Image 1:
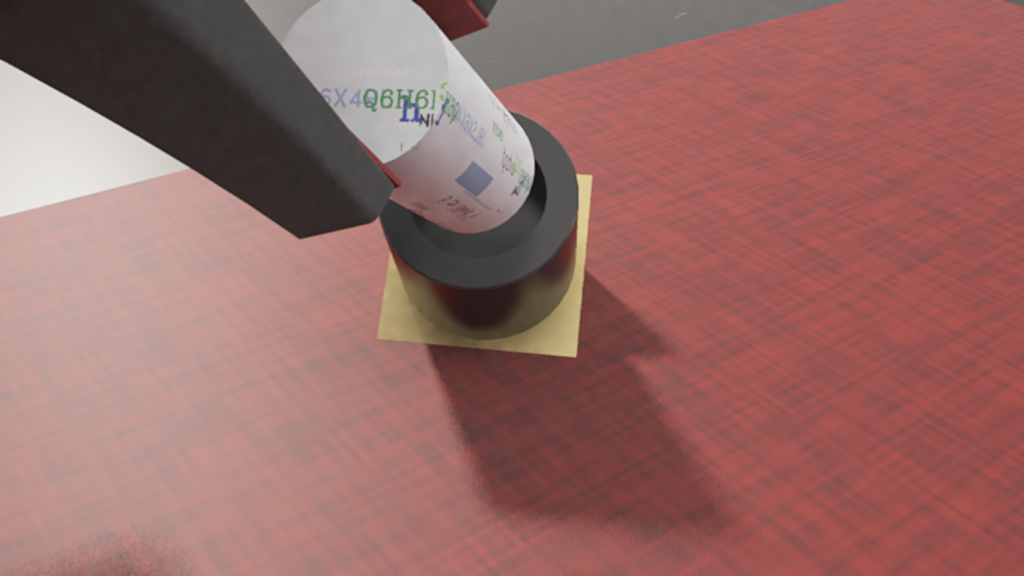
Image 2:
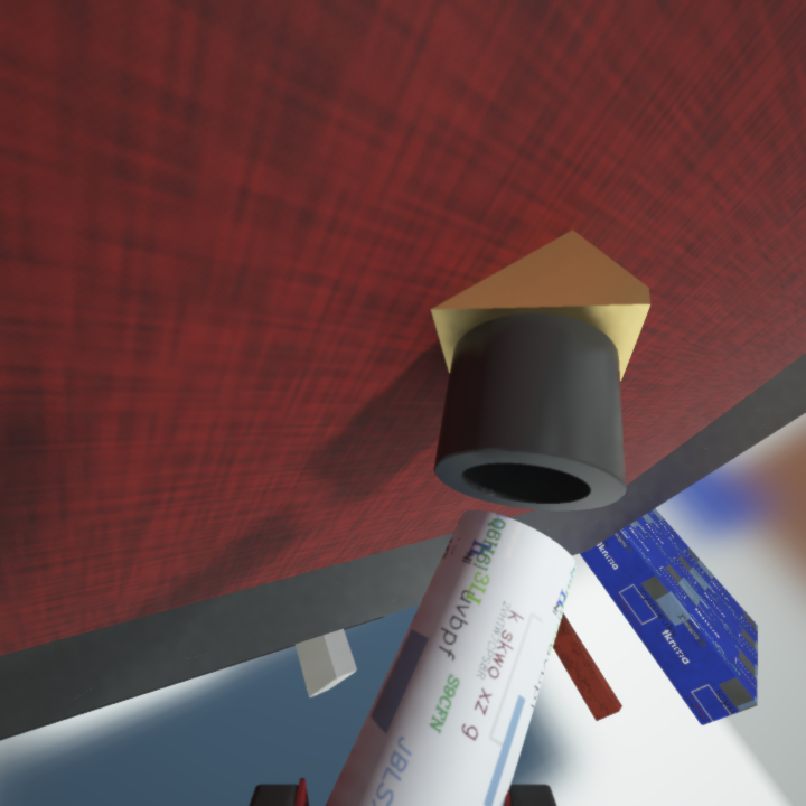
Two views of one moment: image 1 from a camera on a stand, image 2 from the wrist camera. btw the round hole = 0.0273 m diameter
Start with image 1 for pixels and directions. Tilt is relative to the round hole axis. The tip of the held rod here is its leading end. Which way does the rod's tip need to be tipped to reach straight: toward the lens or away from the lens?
Toward the lens, by 14°.

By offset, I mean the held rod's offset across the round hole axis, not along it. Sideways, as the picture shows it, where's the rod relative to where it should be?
Too far left

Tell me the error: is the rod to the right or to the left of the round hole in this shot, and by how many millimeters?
To the left, 0.6 millimeters

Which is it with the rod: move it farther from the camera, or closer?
Move it farther from the camera, 0.7 mm.

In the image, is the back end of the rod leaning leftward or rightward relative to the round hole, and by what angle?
Leftward, 12°
